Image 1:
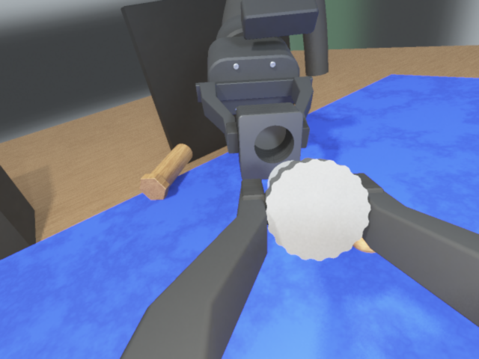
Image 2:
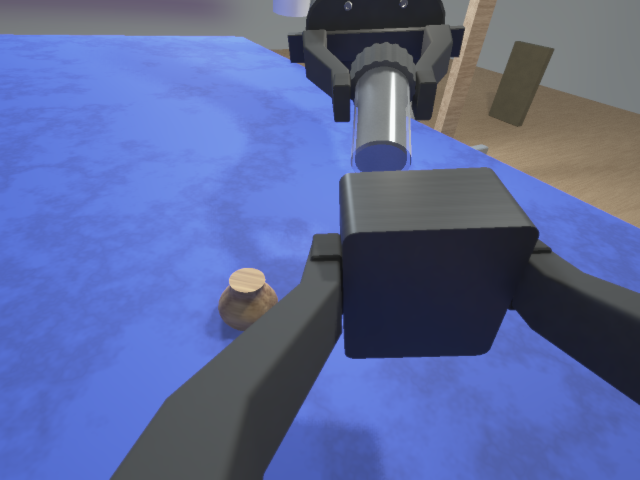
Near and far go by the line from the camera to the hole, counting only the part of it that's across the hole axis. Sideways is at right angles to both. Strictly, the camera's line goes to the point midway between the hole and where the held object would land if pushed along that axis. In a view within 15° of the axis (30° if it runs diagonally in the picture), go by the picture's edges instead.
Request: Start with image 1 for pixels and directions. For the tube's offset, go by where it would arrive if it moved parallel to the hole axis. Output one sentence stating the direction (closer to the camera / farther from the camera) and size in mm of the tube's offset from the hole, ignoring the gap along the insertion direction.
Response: The tube is 2.5 mm farther from the camera.
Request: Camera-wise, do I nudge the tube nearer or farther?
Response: nearer
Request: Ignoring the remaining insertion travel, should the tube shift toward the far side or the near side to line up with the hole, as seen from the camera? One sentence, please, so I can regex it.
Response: It should shift toward the near side.
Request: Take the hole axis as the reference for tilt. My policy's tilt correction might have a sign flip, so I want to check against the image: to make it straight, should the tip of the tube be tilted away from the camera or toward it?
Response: The tip should be tilted toward the camera.
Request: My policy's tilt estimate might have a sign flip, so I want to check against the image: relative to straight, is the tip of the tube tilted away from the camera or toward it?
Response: The tip is tilted away from the camera.
